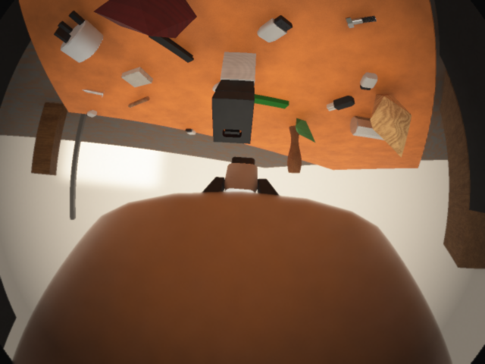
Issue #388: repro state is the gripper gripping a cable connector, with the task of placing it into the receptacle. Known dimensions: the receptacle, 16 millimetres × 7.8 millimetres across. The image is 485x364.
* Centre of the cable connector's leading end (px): (243, 161)
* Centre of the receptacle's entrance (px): (232, 133)
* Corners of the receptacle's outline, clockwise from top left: (222, 128), (241, 129), (241, 137), (222, 136)
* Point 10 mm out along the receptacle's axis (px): (231, 139)
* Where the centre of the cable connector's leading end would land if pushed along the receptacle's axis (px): (244, 134)
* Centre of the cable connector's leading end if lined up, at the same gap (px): (227, 160)
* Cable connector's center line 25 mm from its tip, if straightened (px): (241, 188)

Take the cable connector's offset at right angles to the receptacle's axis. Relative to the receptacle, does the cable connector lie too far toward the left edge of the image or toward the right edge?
It lies too far toward the right edge.

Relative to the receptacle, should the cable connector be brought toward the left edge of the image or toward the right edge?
It should be brought toward the left edge.

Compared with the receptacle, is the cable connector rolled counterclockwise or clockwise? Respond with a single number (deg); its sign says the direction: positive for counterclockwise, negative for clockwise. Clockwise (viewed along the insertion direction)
1

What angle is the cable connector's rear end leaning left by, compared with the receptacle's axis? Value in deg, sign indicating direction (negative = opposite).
2

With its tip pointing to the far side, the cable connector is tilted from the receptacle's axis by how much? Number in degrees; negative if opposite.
0

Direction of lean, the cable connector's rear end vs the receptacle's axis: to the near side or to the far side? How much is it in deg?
0°
